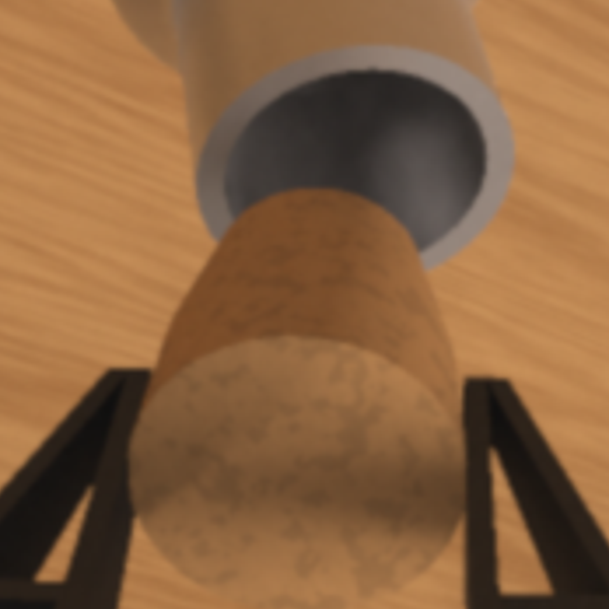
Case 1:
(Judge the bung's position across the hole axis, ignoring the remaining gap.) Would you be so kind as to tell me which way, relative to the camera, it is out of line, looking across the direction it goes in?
Away from the camera

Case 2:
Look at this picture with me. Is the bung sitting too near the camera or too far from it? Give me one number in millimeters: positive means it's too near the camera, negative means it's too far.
-1.5 mm

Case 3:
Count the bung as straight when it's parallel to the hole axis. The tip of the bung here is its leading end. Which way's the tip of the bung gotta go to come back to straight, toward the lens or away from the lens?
Toward

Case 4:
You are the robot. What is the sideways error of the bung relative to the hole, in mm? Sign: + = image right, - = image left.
-5.3 mm

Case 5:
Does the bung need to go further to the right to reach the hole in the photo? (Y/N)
Y

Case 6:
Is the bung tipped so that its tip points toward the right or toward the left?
Its tip points toward the right.

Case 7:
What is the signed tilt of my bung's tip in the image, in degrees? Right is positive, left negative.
8°
